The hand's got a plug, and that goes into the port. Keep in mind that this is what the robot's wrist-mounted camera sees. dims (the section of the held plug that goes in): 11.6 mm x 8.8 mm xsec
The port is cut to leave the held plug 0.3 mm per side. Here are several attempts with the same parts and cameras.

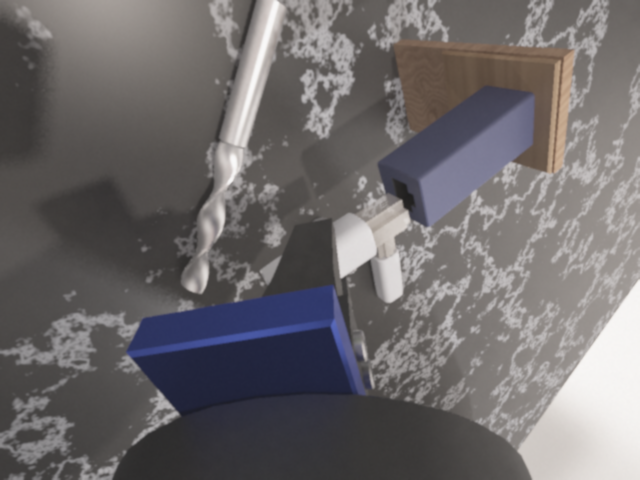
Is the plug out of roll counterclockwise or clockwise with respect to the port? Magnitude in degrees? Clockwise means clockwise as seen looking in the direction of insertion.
2° counterclockwise
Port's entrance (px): (402, 195)

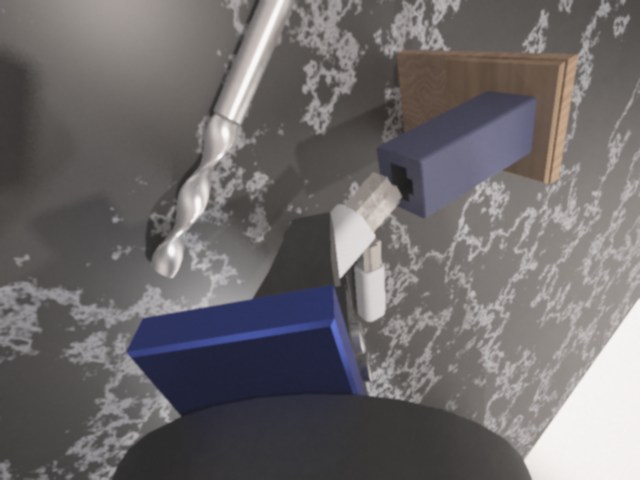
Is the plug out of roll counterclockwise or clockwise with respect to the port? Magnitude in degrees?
0°
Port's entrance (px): (399, 182)

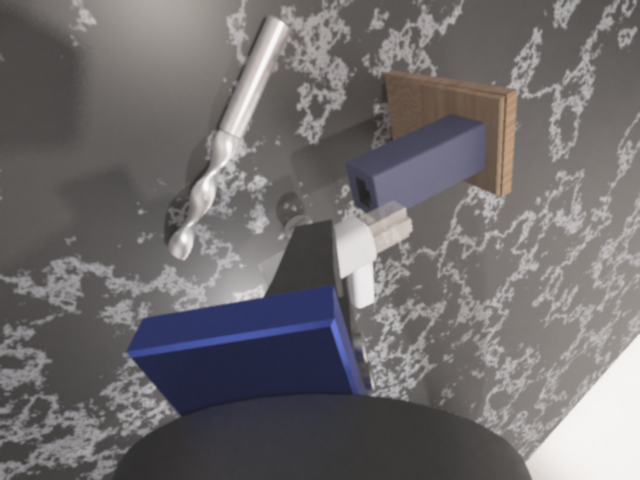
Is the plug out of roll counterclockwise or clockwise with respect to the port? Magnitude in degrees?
0°
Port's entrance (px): (362, 192)

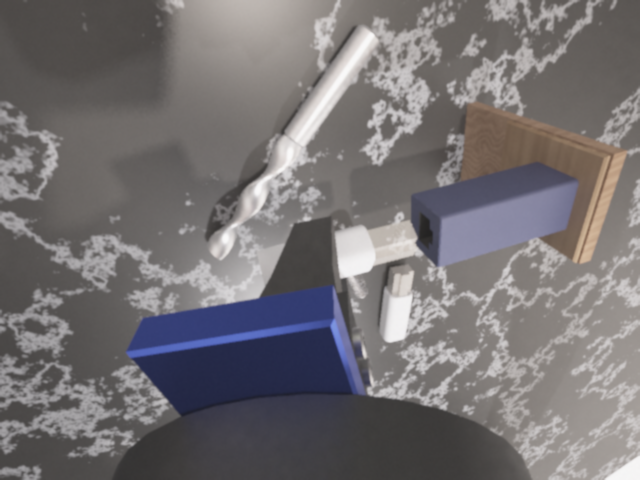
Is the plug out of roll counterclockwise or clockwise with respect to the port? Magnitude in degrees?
31° clockwise
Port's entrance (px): (424, 230)

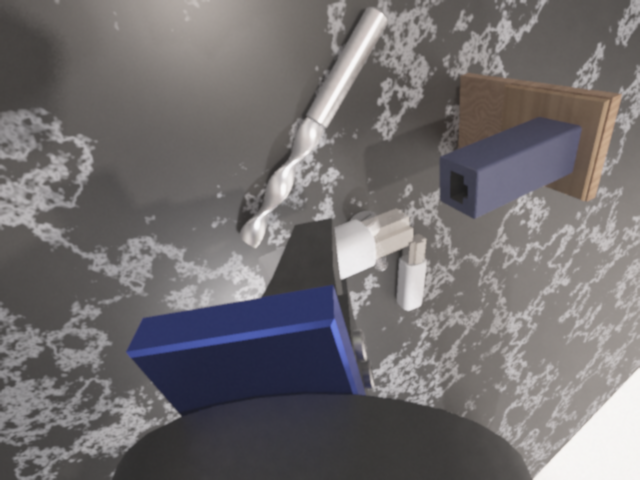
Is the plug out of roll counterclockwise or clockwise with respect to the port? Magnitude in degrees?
3° clockwise
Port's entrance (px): (456, 187)

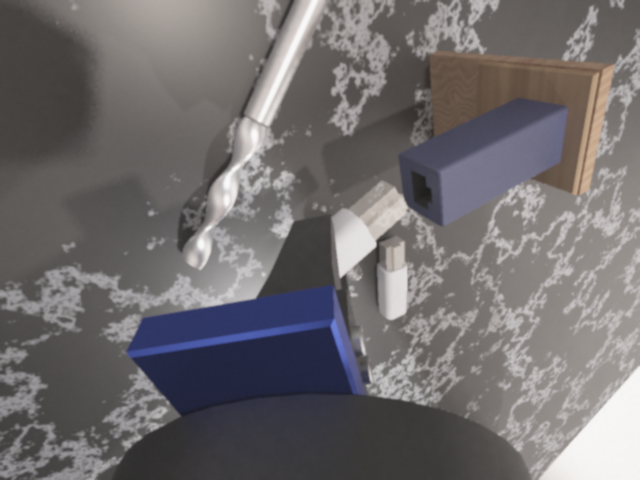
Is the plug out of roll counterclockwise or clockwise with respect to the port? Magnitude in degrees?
0°
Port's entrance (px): (419, 190)

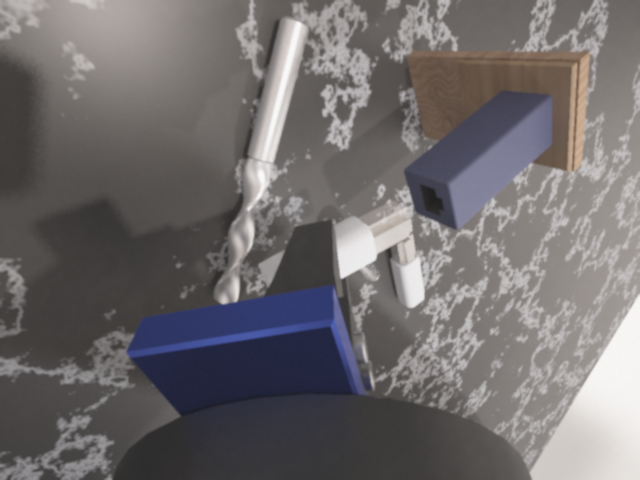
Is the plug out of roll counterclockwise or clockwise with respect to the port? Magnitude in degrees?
0°
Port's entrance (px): (429, 200)

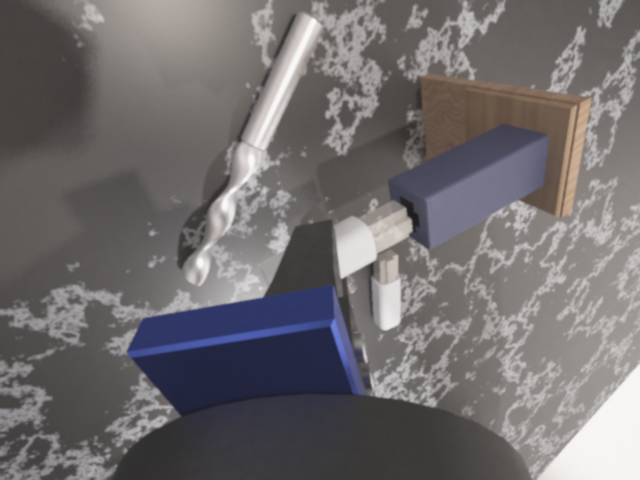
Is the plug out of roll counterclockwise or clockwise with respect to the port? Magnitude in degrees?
0°
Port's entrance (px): (408, 214)
